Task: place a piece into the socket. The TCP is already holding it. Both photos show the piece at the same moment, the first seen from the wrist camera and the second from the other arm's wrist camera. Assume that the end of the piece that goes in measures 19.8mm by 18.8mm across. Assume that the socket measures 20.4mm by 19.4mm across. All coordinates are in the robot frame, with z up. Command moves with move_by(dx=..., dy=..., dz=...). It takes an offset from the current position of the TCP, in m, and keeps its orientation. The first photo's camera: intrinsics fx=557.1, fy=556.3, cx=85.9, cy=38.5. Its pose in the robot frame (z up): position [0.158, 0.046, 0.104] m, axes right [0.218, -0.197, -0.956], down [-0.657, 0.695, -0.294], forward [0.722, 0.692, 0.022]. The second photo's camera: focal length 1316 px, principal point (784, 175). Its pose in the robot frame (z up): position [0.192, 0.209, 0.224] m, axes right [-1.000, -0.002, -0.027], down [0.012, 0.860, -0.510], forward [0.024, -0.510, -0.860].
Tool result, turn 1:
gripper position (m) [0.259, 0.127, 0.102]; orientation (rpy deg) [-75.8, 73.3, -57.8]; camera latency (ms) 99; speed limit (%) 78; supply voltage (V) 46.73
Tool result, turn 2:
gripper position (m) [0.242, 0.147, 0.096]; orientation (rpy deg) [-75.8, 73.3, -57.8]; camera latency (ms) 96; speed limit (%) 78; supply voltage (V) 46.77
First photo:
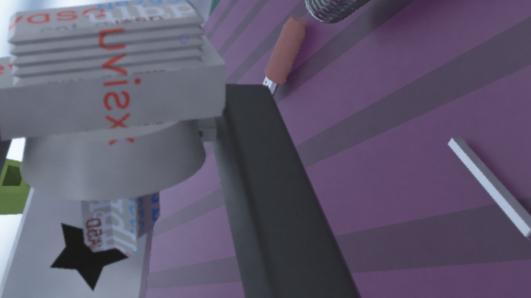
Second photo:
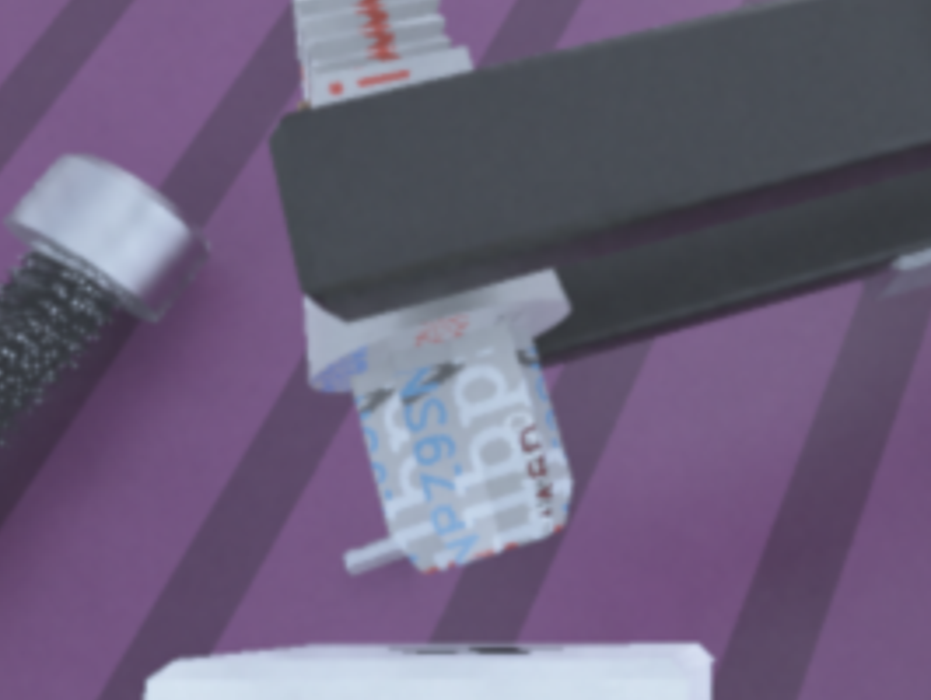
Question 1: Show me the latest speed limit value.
78%
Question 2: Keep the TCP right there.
move_by(dx=0.000, dy=0.000, dz=0.000)
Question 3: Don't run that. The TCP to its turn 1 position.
move_by(dx=0.017, dy=-0.020, dz=0.006)
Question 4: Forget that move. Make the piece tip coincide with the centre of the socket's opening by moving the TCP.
move_by(dx=-0.001, dy=0.011, dz=0.005)
